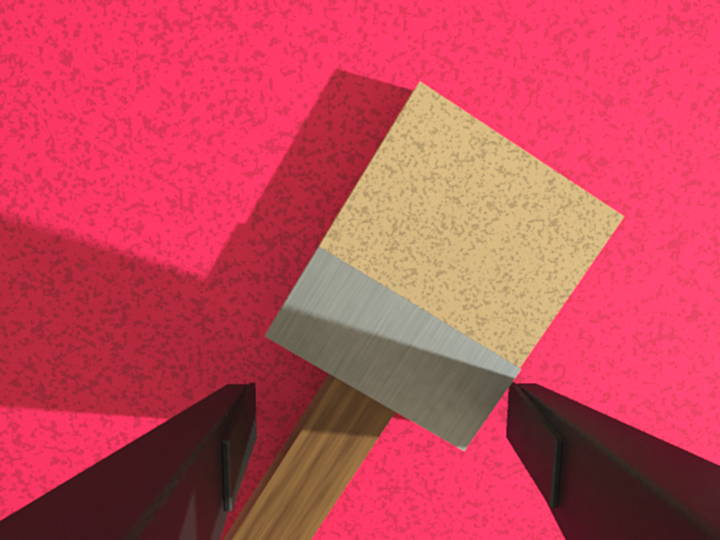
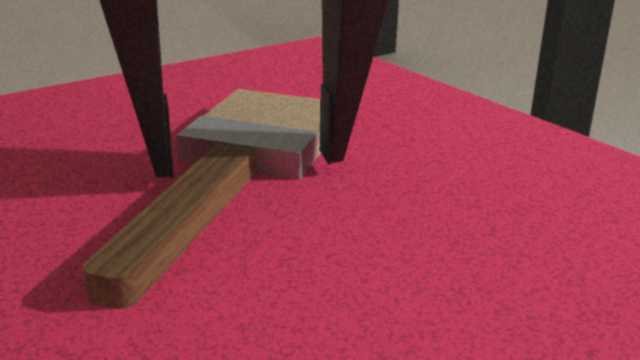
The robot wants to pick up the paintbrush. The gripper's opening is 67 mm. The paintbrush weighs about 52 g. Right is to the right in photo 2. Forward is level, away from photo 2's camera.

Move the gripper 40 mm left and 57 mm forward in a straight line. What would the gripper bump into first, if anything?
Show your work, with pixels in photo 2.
Path of the gripper's tip: (249, 163) to (181, 115)
Height above the table: 6 mm to 6 mm
After 4 mm, a finger hits the paintbrush at (315, 133).
Answer: The paintbrush
